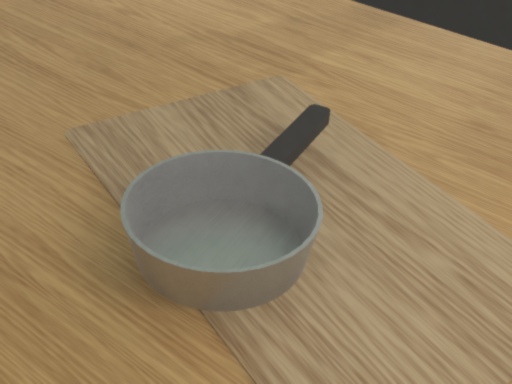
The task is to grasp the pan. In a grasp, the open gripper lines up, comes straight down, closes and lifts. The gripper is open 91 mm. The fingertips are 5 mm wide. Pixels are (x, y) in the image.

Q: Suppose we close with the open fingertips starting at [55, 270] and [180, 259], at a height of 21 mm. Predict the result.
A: It swings in the fingers, since they grip too far from its center of mass.
